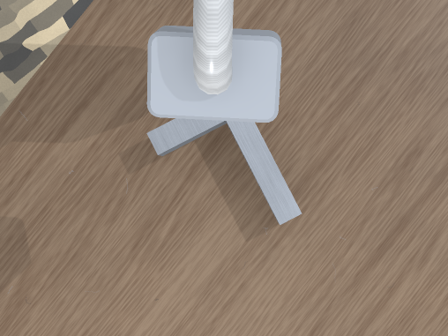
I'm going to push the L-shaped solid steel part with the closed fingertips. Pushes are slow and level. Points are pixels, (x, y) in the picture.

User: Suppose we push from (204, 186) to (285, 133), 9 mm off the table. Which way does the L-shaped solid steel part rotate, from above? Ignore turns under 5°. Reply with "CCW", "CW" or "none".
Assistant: CCW

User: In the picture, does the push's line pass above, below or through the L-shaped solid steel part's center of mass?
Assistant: Below it

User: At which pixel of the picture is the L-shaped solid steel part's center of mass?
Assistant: (233, 146)

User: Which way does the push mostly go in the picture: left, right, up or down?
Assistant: right
